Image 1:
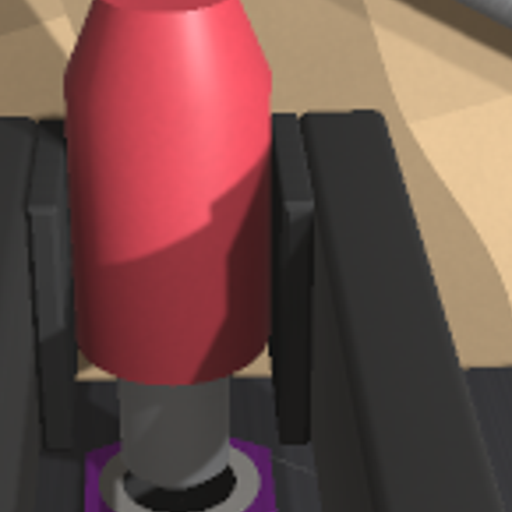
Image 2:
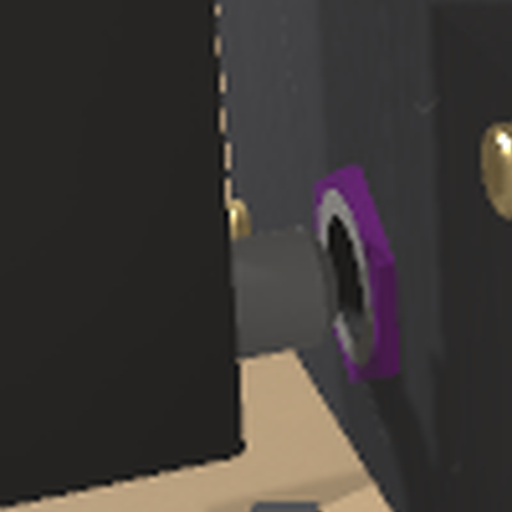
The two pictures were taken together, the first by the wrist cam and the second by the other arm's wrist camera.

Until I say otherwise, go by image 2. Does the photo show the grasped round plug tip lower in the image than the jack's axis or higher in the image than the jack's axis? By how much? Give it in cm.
0.0 cm
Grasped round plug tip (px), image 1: (176, 466)
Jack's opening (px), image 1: (179, 481)
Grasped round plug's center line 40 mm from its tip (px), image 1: (166, 46)
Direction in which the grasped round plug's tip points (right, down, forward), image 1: [0.00, 0.94, 0.35]
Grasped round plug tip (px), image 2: (326, 282)
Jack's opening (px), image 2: (345, 277)
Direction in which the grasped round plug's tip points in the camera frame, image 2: [0.92, -0.13, 0.36]
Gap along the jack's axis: 0.2 cm
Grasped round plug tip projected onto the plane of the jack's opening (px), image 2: (346, 278)
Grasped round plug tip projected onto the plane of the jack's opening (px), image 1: (176, 481)
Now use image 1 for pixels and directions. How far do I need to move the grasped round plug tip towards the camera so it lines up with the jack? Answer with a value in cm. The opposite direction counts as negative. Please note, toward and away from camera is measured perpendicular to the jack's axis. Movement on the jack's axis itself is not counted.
0.0
